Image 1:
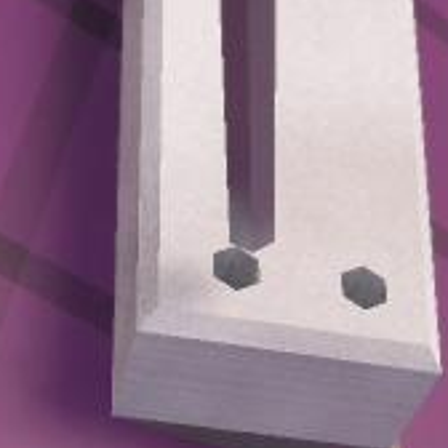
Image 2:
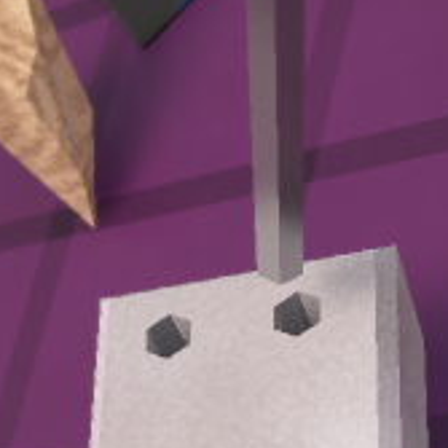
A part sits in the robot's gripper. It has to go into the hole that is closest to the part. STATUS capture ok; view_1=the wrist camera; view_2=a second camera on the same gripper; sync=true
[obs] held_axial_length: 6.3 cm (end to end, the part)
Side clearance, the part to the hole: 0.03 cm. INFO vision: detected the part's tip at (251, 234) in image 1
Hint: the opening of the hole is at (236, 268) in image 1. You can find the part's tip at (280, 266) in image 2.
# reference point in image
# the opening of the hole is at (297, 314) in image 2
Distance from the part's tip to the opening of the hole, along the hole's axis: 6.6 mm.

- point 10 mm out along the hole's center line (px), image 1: (260, 204)
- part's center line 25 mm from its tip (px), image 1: (248, 32)
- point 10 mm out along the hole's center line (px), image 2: (270, 250)
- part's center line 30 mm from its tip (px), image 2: (275, 14)
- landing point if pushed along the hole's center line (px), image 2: (297, 307)
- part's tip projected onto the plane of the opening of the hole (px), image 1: (236, 274)

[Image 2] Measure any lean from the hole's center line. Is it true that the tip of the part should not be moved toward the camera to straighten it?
No

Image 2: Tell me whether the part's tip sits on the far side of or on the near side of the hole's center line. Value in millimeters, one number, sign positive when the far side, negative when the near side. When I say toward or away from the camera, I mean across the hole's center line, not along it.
0.8

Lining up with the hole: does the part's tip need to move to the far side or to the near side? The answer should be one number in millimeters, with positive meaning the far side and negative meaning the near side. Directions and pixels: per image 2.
-0.8

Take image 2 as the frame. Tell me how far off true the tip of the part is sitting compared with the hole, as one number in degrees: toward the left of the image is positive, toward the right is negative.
14°

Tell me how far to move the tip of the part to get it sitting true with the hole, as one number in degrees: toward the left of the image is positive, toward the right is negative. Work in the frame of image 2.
-14°

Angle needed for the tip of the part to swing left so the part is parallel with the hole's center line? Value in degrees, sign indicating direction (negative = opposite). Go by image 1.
15
